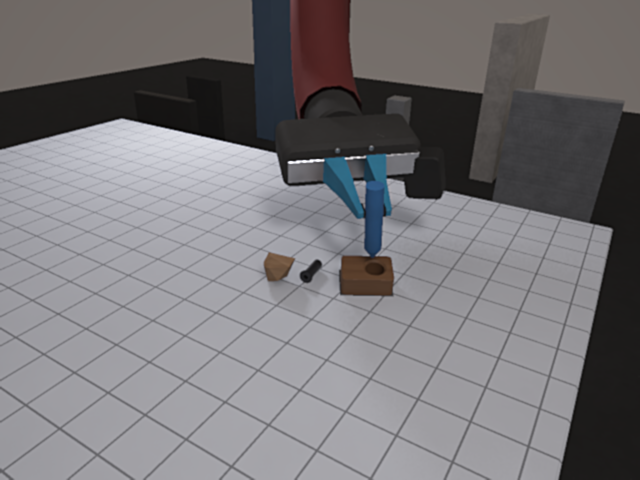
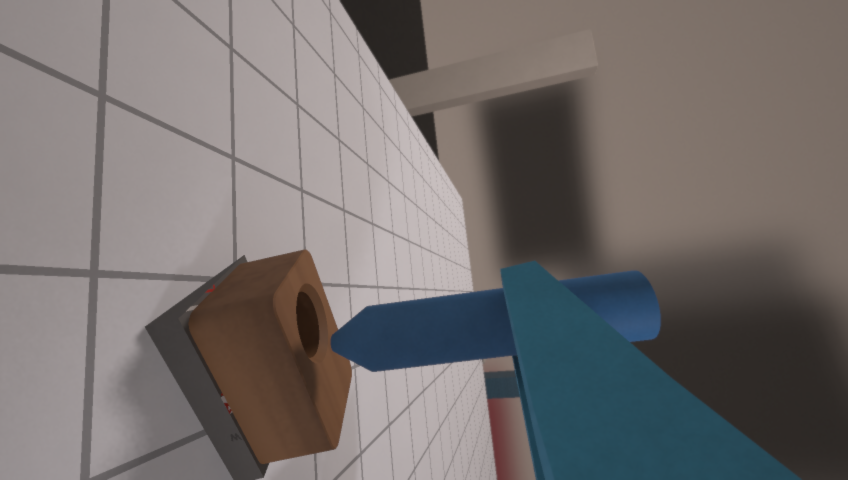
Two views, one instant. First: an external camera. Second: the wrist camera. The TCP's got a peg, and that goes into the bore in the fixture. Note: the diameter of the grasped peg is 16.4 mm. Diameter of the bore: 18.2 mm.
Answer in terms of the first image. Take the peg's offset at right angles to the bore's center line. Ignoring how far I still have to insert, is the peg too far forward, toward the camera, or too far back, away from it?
It's too far back.
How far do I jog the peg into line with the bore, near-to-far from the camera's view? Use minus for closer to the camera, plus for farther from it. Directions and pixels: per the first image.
-8 mm
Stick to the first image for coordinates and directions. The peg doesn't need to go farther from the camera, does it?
No, it doesn't.
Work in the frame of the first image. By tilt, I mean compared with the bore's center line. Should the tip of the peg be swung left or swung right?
It should be swung left.
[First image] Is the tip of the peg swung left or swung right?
It's swung right.
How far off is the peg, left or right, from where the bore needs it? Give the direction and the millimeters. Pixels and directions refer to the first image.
3 mm left
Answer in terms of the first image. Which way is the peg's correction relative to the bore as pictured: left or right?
Right
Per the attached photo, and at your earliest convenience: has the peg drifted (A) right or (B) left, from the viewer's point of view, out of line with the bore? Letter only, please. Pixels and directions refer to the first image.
B
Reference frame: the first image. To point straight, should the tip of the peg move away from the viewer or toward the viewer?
away
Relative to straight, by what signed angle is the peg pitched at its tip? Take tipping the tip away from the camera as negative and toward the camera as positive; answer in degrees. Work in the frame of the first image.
+3.4°
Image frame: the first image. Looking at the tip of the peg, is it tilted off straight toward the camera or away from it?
Toward
